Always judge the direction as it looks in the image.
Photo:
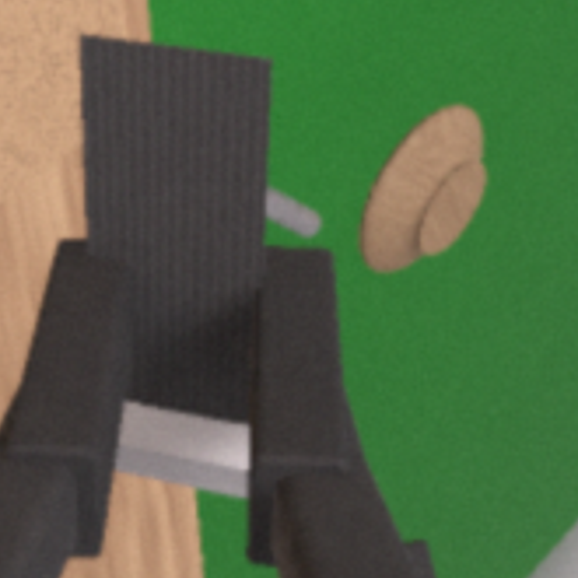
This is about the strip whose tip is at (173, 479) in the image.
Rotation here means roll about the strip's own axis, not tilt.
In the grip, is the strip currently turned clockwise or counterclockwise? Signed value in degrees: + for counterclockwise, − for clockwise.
-14

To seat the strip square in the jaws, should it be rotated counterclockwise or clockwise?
counterclockwise

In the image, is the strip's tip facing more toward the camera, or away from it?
away
